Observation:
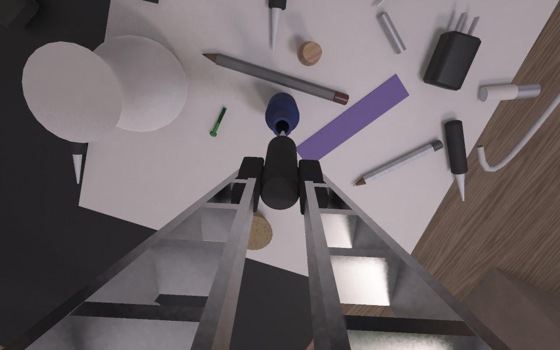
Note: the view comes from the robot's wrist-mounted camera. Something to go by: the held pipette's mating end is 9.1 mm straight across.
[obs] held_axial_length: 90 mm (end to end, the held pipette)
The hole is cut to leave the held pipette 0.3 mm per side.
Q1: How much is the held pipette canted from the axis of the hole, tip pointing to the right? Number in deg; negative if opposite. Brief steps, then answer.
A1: Tip at (282, 132)
50 mm back along its center line: (281, 157)
If it were straight, that would be at (282, 152)
The difference has a component of 1.3 px to the left
At about 1.97 px/mm, that's 1.3 / 1.97 = 0.7 mm
Its tail end leans asin(0.7 / 50) = 1° that way, so its tip points to the right
Final answer: 1
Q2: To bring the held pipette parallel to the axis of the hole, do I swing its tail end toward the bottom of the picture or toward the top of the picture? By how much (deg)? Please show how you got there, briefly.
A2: Tip at (282, 132)
50 mm back along its center line: (281, 157)
If it were straight, that would be at (282, 152)
The difference has a component of 5.9 px toward the bottom of the picture
At about 1.9 px/mm, that's 5.9 / 1.9 = 3.1 mm
Its tail end leans asin(3.1 / 50) = 4° that way, so its tip points toward the top of the picture
Final answer: 4° up
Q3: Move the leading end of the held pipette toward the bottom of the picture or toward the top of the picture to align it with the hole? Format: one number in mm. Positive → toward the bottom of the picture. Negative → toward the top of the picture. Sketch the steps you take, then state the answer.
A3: Tip at (282, 132), hole at (282, 127)
Gap along the axis ≈ 10.6 mm
Pushed straight in, it lands at (282, 128)
Its miss has a component of 1.5 px toward the bottom of the picture
Scale that way ≈ 1.44 px/mm
Offset = 1.5 / 1.44 = 1.0 mm
Final answer: -1.0
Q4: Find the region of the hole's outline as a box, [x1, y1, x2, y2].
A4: [275, 120, 289, 134]
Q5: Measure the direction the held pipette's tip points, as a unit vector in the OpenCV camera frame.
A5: [0.02, -0.39, 0.92]
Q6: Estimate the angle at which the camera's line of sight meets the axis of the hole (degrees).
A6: 11
